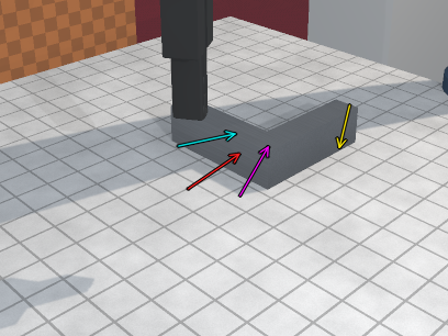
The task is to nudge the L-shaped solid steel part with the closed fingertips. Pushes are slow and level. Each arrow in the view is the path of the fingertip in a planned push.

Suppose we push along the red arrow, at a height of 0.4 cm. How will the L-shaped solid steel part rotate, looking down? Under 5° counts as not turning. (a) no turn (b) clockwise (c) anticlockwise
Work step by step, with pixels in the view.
The push goes from [188, 188] to [239, 154].
In the view, it goes mostly right.
The center of mass is at [264, 139]. Projected to the push's height, it's at [264, 152].
The push's line passes above the center of mass.
Pushing right, above the center of mass, turns it clockwise.
Answer: b
